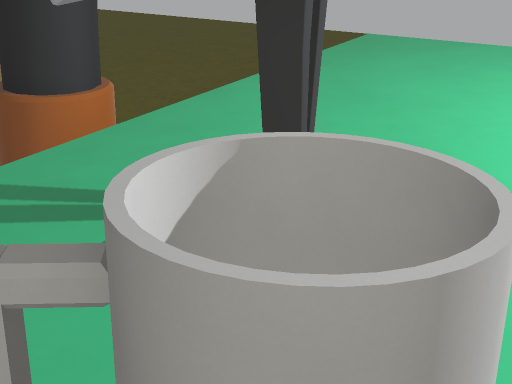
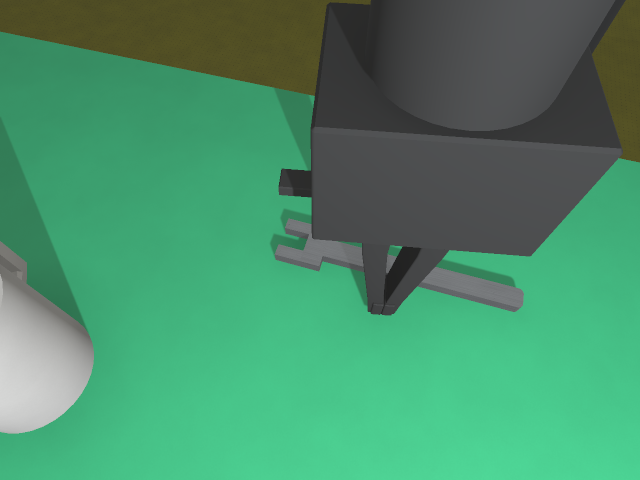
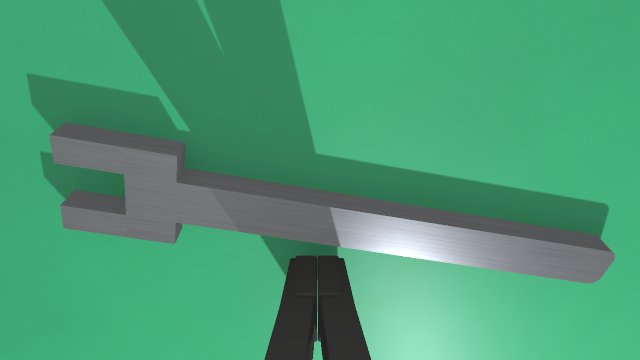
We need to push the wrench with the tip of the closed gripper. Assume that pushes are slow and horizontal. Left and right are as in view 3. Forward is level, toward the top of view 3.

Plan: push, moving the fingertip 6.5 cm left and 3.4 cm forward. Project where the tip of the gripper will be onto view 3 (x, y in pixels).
(90, 195)

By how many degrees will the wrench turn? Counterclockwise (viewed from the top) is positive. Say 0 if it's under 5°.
-13

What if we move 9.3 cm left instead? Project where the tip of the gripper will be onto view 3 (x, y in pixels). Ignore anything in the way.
(34, 281)
